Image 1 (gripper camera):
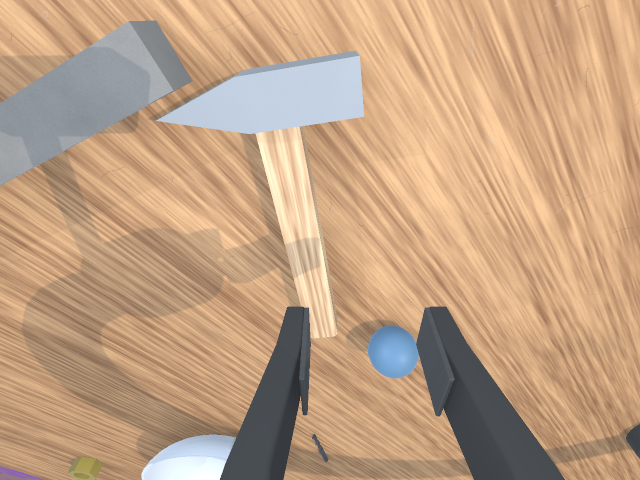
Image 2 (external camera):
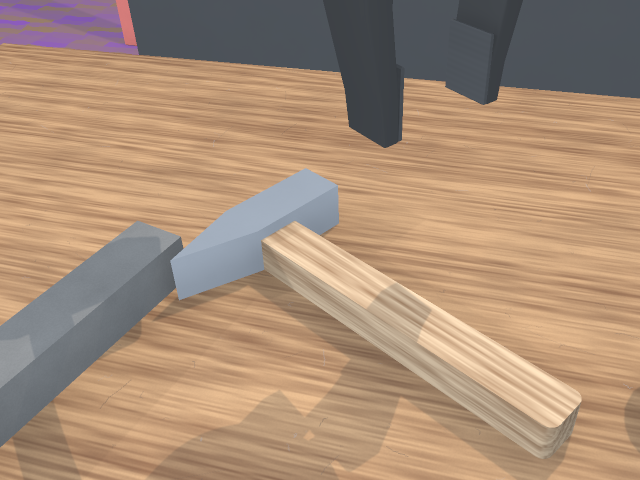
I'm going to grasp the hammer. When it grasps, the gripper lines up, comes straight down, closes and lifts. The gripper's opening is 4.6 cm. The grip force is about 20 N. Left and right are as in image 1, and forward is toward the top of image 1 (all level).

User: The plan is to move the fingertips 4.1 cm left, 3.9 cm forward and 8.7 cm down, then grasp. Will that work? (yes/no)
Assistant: yes

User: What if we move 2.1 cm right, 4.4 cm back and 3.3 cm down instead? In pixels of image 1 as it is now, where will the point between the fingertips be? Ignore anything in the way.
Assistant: (389, 331)

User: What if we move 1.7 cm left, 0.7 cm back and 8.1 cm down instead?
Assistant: (324, 232)

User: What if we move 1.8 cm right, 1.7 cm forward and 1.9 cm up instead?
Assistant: (427, 337)

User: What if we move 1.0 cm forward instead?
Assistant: (366, 308)
